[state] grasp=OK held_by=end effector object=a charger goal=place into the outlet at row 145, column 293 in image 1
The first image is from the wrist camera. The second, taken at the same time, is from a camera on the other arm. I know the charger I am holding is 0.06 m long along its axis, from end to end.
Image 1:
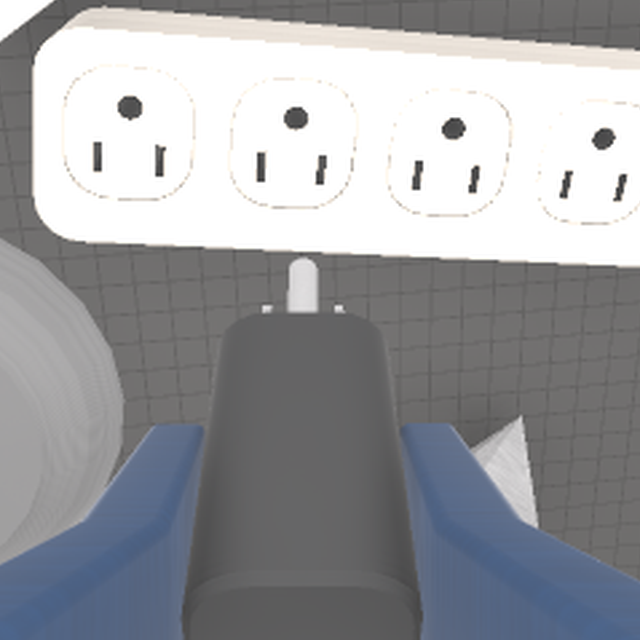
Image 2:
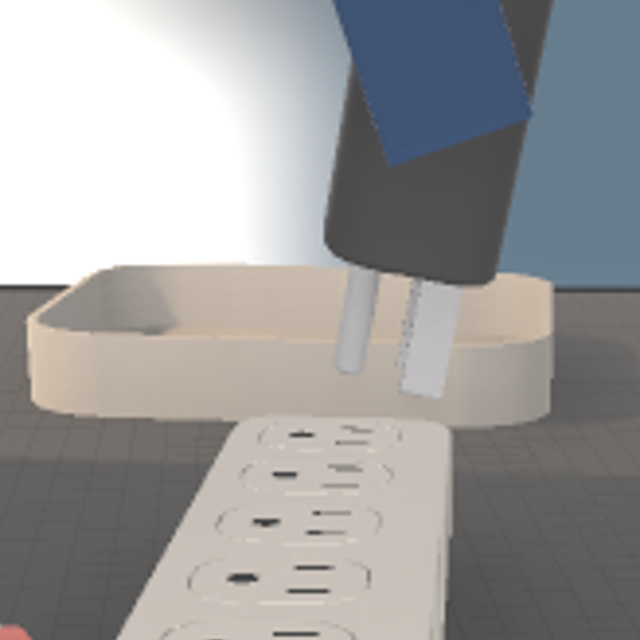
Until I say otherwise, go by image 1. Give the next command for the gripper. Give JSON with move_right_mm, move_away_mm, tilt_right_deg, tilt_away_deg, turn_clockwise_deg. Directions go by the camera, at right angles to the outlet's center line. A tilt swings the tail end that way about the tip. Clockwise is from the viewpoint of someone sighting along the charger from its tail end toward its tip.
{"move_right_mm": 3.8, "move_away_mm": -16.4, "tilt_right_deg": 7, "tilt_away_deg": -9, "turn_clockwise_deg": 6}
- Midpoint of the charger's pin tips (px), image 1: (302, 294)
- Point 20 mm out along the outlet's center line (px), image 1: (301, 179)
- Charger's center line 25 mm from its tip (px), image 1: (302, 403)
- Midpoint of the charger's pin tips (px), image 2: (385, 377)
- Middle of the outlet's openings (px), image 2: (279, 579)
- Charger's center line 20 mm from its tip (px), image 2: (409, 248)
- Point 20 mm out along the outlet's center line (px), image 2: (277, 455)
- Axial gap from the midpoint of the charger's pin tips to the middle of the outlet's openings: 32.4 mm
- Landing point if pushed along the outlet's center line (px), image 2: (385, 579)
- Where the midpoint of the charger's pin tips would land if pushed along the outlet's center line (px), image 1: (290, 219)
